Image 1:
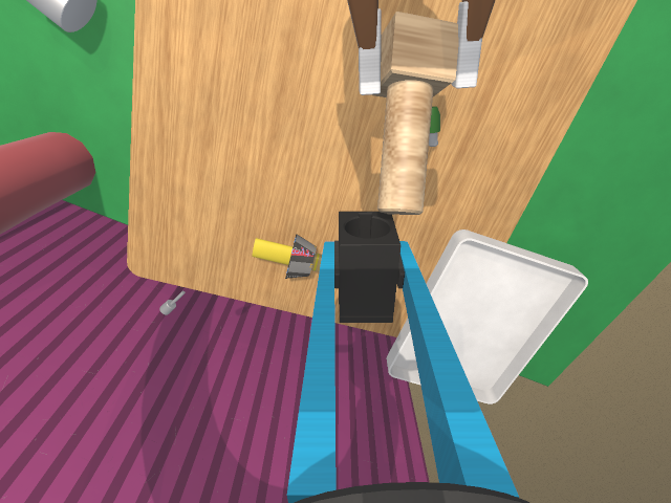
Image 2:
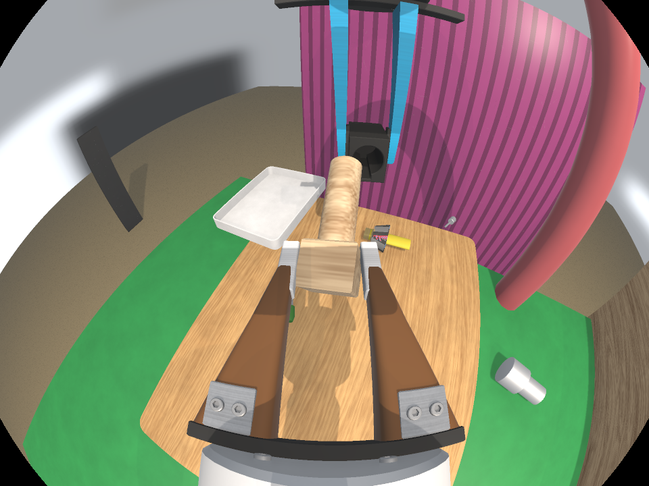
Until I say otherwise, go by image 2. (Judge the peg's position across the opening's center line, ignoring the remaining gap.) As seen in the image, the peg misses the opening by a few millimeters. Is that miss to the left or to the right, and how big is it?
To the left, 14.6 mm
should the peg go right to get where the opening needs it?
yes
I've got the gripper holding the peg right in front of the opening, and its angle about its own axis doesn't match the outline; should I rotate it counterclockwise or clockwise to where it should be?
Rotate it 10° clockwise.
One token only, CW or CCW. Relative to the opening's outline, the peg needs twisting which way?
CW
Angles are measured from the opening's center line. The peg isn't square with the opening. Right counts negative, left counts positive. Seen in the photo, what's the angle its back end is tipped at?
9°
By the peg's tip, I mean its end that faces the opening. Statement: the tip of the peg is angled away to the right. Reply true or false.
true
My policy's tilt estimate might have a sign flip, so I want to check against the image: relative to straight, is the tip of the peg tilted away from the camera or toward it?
The tip is tilted toward the camera.
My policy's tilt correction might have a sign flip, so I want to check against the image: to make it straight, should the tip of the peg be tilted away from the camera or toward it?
The tip should be tilted away from the camera.
